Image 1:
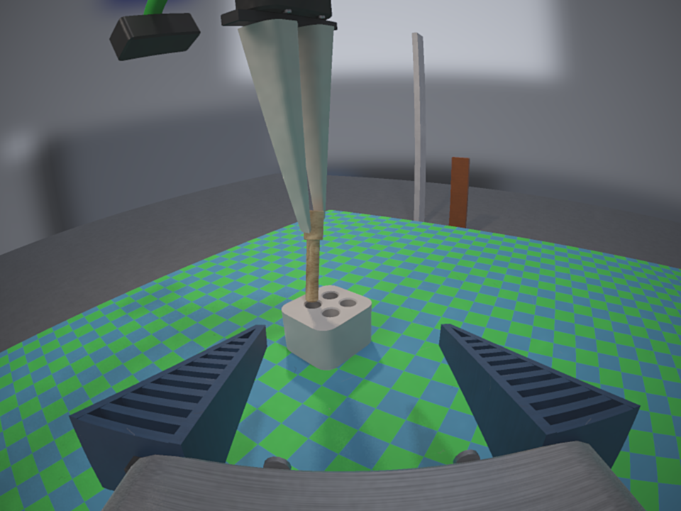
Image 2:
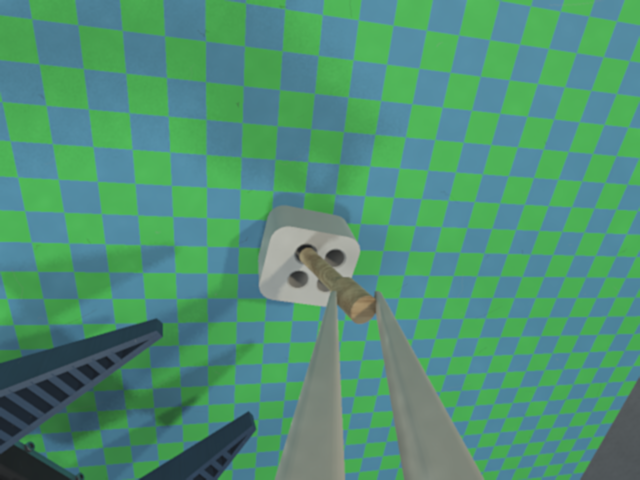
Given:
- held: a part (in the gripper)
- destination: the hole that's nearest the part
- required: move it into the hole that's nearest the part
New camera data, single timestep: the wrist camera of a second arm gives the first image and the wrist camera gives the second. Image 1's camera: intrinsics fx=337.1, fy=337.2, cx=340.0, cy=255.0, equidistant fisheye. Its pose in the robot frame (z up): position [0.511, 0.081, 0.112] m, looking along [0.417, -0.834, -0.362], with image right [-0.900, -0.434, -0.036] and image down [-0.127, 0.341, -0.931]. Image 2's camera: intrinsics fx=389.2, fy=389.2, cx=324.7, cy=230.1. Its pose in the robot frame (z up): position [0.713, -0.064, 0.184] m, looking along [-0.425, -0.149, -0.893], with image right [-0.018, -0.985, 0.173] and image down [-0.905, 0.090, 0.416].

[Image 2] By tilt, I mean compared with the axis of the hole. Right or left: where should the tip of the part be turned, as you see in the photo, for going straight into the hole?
right
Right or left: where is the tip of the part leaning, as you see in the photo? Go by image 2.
left
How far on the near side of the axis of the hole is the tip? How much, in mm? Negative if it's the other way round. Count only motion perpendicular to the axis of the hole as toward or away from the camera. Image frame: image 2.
0.7
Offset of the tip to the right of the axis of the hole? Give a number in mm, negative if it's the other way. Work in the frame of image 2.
0.2
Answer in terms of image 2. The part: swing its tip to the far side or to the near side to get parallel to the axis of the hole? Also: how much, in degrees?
0.0°
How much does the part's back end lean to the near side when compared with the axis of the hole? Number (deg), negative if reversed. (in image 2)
0.0
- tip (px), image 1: (311, 301)
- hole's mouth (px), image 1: (313, 304)
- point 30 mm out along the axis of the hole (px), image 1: (309, 261)
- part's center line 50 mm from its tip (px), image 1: (313, 224)
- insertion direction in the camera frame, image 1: [0.04, 0.93, 0.36]
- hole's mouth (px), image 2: (305, 254)
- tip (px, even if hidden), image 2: (306, 254)
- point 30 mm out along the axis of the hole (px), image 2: (314, 284)
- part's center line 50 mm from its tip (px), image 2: (353, 300)
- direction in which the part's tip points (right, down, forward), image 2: [-0.43, -0.32, 0.84]
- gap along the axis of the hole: 2.1 mm
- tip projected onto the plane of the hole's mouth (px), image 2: (305, 253)
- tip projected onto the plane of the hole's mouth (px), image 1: (312, 303)
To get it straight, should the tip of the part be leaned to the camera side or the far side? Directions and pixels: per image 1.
Lean it 15.2° to the far side.
